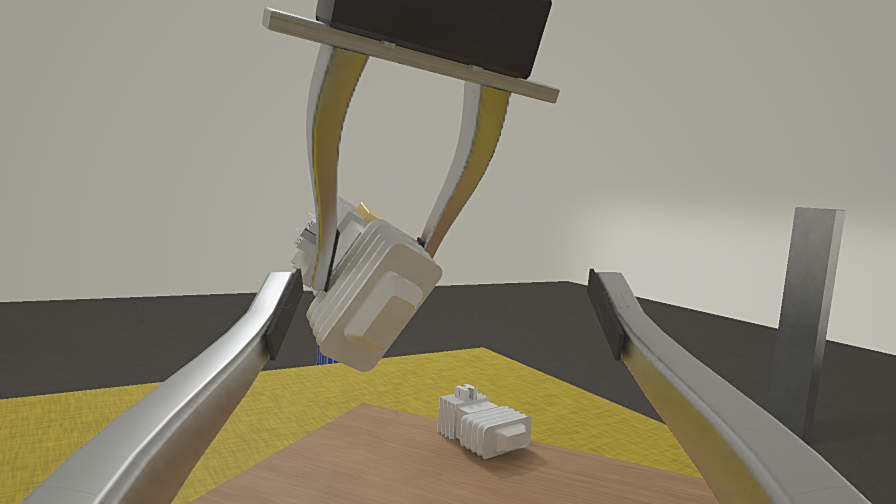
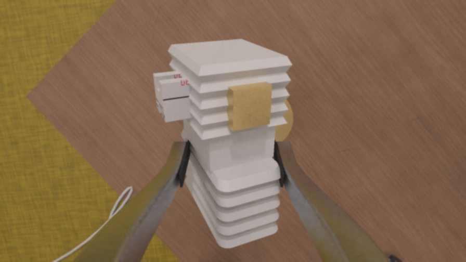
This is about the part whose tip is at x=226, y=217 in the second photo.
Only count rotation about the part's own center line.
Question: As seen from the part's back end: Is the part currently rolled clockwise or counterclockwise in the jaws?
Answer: counterclockwise

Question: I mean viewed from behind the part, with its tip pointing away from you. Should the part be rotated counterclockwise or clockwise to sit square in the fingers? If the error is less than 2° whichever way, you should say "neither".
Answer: clockwise

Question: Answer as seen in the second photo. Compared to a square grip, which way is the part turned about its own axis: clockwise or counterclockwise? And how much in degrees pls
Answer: counterclockwise, 24°

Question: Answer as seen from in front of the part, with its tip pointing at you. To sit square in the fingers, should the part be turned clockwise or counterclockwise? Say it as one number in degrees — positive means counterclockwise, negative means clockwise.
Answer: 24
